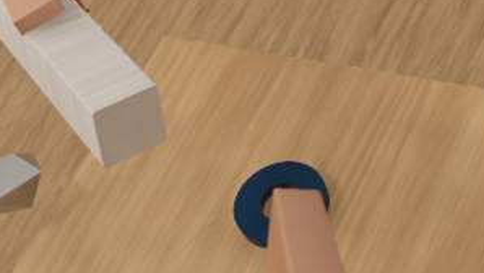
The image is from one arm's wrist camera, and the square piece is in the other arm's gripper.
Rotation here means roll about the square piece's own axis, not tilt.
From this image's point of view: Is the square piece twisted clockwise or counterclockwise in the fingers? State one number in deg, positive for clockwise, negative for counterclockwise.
17.4
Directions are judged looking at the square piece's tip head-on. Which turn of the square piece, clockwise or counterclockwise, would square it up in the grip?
Counterclockwise
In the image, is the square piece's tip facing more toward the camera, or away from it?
Toward
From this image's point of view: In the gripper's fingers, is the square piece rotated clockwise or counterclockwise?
Clockwise
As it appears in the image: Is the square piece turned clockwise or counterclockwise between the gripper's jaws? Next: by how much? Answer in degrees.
17.4° clockwise
